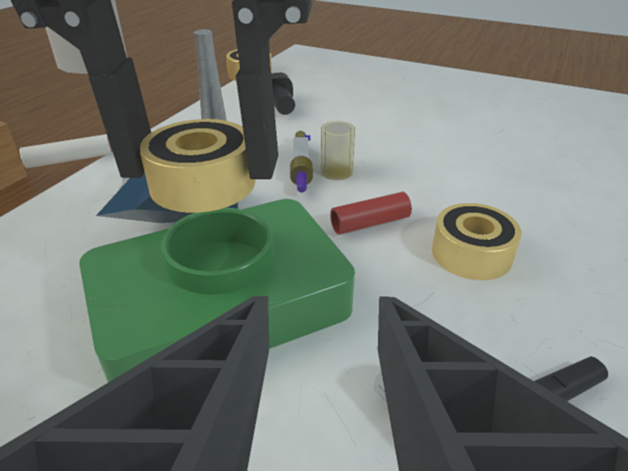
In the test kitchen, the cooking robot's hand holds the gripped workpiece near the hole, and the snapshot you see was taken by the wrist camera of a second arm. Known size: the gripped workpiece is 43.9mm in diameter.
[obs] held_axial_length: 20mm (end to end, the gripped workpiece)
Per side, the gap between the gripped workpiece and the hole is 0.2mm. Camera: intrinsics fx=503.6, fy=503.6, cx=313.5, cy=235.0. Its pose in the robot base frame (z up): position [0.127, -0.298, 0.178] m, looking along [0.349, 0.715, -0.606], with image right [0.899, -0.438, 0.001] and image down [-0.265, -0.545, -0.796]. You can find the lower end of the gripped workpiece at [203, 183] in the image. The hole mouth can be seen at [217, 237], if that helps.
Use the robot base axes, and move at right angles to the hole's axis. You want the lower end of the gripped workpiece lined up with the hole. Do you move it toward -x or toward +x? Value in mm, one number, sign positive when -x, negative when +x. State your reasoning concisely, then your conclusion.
Move to the right ≈ 2.5 mm, along [0.98, -0.21, 0.00]
Move away from the viewer ≈ 1.0 mm, along [0.21, 0.98, 0.00]
x: 2.5 × 0.98 + 1.0 × 0.21 = 2.7 mm
So: -2.7
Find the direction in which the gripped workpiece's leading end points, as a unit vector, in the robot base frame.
[0.00, -0.02, -1.00]
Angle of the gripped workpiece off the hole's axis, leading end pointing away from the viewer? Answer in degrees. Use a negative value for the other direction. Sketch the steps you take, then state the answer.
If it were straight, the gripped workpiece would be seen about 59° from end-on
It's seen about 60° from end-on
Its back end leans 60 - 59 = 1° away from the viewer, so its leading end points toward the viewer
So: -1
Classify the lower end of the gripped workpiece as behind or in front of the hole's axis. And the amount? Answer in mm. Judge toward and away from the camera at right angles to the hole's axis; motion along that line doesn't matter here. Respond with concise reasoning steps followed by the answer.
Leading end at [203, 183], hole at [217, 237]
Gap along the axis ≈ 30.1 mm
Pushed straight in, it lands at [211, 240]
Its miss has a component of 1.3 px toward the viewer
Scale that way ≈ 1.31 px/mm
Offset = 1.3 / 1.31 = 1.0 mm
So: 1.0 mm in front
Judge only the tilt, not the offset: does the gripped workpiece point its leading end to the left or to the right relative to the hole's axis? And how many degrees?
0°
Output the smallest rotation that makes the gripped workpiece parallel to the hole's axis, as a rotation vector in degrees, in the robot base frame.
[1, 0, 0]
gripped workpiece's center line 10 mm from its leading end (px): [199, 162]
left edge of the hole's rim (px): [167, 245]
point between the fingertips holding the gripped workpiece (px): [201, 166]
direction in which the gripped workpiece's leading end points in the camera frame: [0.00, 0.81, 0.59]
